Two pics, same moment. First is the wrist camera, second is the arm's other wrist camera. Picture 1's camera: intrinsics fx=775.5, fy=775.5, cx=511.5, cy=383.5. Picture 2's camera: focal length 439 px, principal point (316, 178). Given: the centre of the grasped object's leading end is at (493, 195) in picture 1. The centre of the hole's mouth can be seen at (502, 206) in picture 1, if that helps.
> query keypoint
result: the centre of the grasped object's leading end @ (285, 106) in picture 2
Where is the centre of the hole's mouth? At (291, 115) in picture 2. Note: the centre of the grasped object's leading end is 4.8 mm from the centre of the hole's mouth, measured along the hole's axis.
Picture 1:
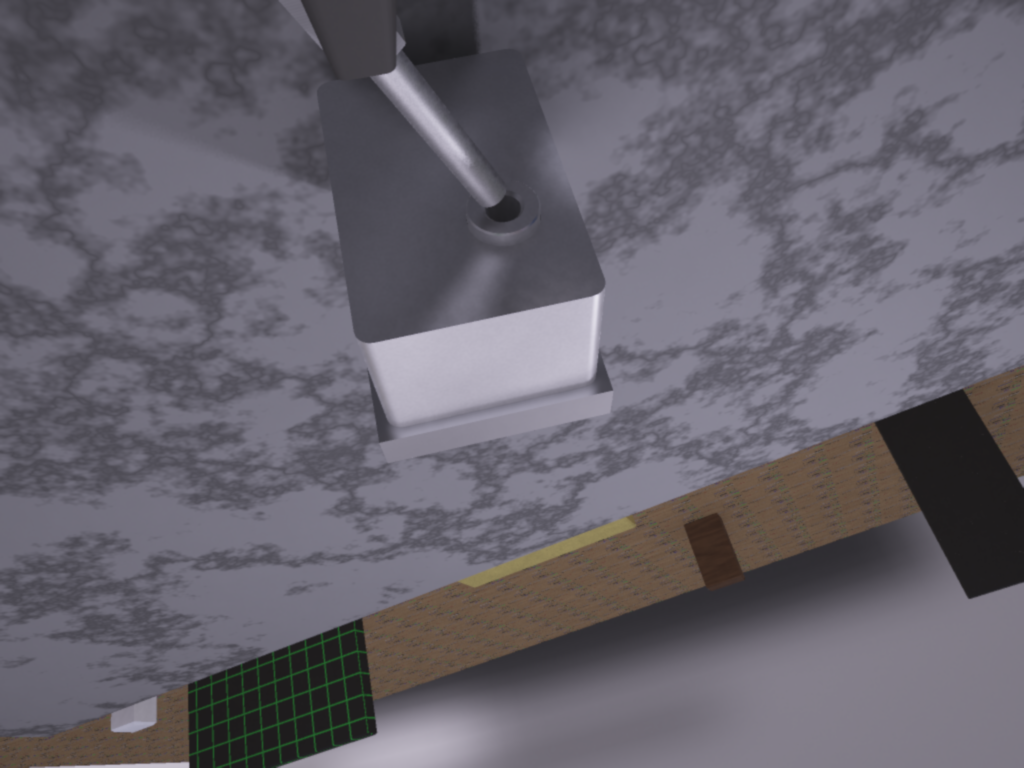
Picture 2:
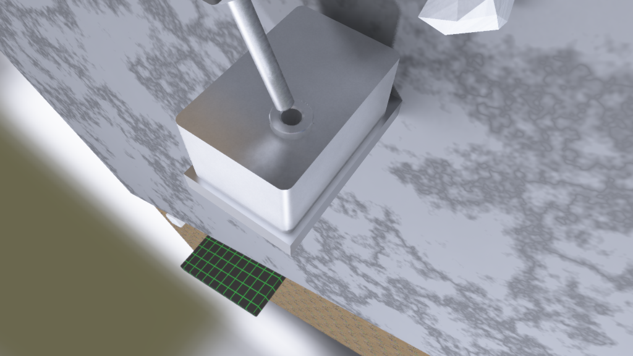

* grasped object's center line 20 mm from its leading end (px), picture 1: (448, 140)
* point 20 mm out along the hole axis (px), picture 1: (498, 140)
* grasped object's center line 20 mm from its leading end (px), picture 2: (266, 62)
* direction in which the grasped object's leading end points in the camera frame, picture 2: [0.31, 0.68, 0.67]
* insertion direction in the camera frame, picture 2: [-0.03, 0.51, 0.86]
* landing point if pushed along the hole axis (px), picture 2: (286, 114)
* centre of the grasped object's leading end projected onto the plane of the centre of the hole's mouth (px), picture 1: (494, 209)

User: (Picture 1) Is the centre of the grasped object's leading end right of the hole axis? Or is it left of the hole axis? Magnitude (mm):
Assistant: 2.0 mm left

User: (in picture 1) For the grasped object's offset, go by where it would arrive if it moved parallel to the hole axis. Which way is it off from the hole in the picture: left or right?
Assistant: Left

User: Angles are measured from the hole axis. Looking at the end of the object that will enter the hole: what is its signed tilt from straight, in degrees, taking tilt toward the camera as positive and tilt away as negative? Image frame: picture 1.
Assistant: -3°

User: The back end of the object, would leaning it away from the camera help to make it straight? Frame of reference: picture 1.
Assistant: Yes

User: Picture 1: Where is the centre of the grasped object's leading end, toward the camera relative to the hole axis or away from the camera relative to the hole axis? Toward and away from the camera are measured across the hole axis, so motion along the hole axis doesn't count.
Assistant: toward

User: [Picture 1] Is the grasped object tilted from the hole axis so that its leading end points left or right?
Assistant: right

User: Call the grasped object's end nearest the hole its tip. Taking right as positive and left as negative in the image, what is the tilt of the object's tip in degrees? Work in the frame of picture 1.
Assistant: 25°

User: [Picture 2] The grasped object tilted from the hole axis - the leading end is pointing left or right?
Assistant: right

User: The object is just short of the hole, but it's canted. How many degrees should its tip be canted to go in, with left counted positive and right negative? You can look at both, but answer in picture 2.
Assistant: +19°

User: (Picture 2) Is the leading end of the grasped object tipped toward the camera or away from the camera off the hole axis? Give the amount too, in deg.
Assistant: 17° toward

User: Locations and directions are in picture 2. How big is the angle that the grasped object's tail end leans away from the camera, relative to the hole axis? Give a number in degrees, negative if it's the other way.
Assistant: 17
